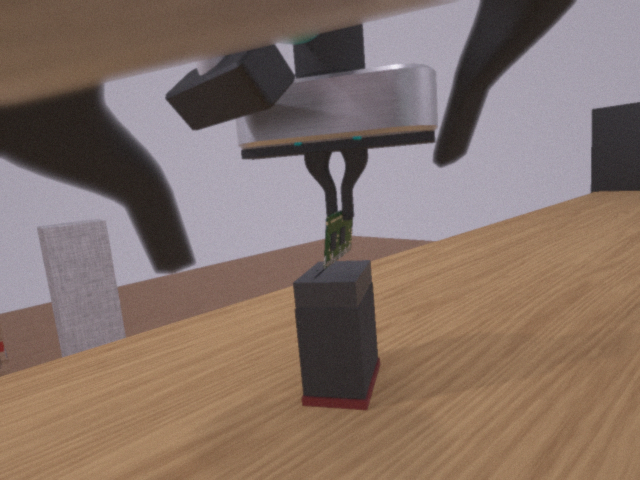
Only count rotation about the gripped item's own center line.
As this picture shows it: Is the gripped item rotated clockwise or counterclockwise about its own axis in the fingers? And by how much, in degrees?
clockwise, 11 degrees
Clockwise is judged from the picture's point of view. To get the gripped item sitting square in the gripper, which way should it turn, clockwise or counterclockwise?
counterclockwise
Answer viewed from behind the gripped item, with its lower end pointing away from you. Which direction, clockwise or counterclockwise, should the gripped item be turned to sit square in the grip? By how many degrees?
counterclockwise, 11 degrees
